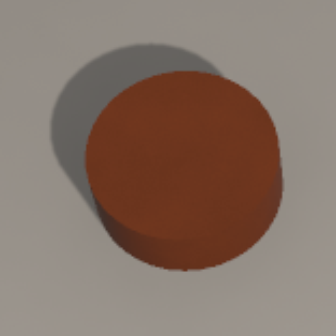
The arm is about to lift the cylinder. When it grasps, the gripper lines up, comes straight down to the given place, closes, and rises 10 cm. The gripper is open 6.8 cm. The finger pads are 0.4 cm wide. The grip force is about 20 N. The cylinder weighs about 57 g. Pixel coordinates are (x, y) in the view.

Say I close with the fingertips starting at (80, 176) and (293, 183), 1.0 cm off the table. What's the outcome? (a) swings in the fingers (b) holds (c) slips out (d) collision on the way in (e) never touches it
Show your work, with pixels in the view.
Way in: clear.
The fingers overlap it by 1.2 cm from their tips.
Width at the pads: 6.0 cm
Once gripped, the pads press on it head-on.
Weight: about 57 g
Center of mass: (185, 170), 0.3 cm horizontally from the middle of where it's gripped
The pads can hold that.
Answer: b
